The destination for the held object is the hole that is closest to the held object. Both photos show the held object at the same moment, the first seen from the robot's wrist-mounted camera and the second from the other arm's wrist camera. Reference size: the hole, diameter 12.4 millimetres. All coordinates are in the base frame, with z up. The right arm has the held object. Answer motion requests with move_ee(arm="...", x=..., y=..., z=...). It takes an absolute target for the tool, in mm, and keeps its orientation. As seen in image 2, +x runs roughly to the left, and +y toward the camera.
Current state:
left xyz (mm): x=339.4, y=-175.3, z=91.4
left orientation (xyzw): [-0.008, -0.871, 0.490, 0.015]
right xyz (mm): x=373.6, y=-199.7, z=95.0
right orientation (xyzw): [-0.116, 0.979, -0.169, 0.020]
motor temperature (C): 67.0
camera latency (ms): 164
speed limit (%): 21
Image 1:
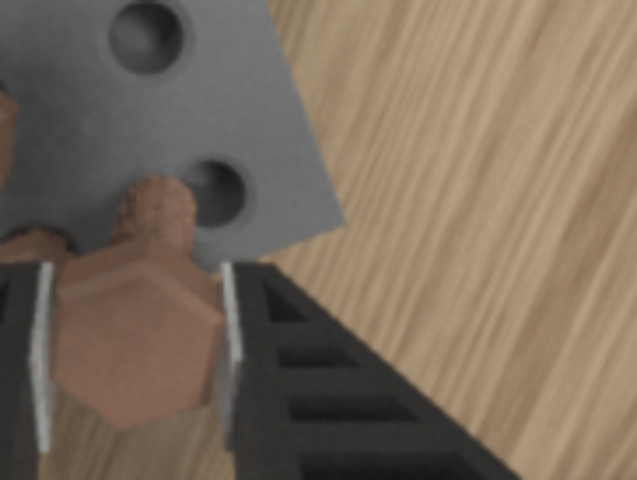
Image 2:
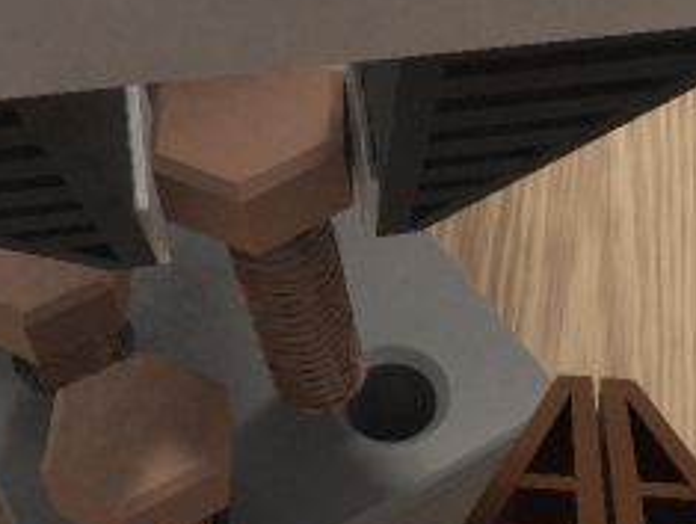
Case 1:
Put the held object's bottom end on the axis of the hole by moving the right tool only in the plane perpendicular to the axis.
move_ee(arm="right", x=364.9, y=-201.4, z=95.0)

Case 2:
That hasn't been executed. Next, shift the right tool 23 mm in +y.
move_ee(arm="right", x=373.6, y=-176.7, z=95.0)
